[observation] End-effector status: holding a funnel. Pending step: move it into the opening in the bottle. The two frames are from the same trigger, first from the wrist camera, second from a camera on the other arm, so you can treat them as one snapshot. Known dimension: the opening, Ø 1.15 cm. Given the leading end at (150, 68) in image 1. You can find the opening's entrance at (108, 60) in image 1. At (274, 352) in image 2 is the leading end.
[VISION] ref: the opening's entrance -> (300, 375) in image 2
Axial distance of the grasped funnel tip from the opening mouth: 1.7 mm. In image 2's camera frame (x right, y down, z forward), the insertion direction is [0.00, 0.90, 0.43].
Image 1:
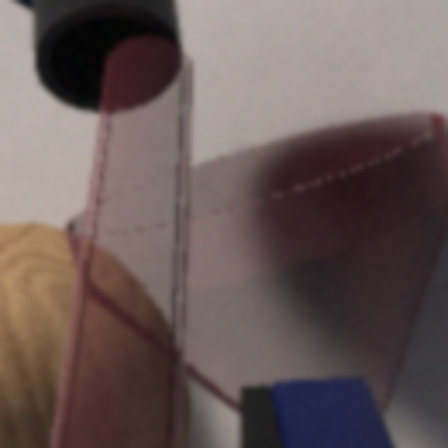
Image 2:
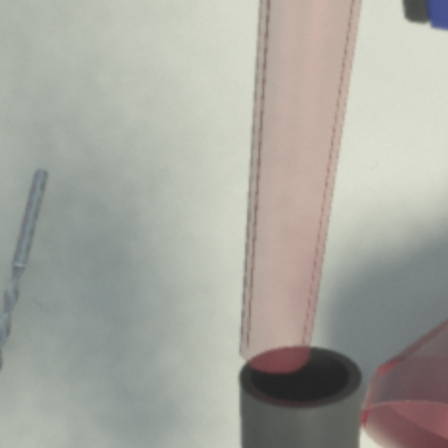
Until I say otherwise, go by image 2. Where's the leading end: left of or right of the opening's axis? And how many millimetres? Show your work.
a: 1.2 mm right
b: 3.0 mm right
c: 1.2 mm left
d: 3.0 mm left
Leading end at (274, 352), opening at (300, 375)
Gap along the axis ≈ 1.7 mm
Pushed straight in, it lands at (274, 365)
Its miss has a component of 25.8 px left
Scale that way ≈ 8.53 px/mm
Offset = 25.8 / 8.53 = 3.0 mm
Final answer: d
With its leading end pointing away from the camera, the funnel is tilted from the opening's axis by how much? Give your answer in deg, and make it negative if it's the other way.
5
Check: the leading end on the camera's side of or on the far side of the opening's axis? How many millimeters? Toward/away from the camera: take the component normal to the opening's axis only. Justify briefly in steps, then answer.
Image 2: leading end at (274, 352), opening at (300, 375)
Image 1: leading end at (150, 68), opening at (108, 60)
Let g be the gap along the axis, d the offset away from image 2's camera, and s the offset to the right in image 2
s ≈ -3.0 mm
In image 2 it looks 2.7 mm out along the axis: 0.86 g + 0.51 d + 0.01 s = 2.7
In image 1 it looks 3.9 mm across the axis (right is positive): 0.65 d - 0.76 s = 3.9
Solving: g = 1.7 mm, d = 2.5 mm
Final answer: 2.5 mm to the far side
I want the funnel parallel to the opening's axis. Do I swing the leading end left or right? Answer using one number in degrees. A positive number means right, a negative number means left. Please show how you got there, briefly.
Leading end at (274, 352)
30 mm back along its center line: (299, 111)
If it were straight, that would be at (270, 102)
The difference has a component of 28.2 px right
At about 9.62 px/mm, that's 28.2 / 9.62 = 2.9 mm
Its rear end leans asin(2.9 / 30) = 6° that way, so its leading end points left
Final answer: 6
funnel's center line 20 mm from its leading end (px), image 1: (136, 227)
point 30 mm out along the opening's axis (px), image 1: (127, 305)
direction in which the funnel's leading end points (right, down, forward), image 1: [0.09, -0.63, 0.77]
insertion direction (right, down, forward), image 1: [-0.04, -0.63, 0.78]
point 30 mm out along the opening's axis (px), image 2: (300, 125)
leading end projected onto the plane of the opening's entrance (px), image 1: (148, 56)
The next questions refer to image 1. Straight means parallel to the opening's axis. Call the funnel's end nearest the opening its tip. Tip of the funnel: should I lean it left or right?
Left.
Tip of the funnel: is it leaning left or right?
Right.
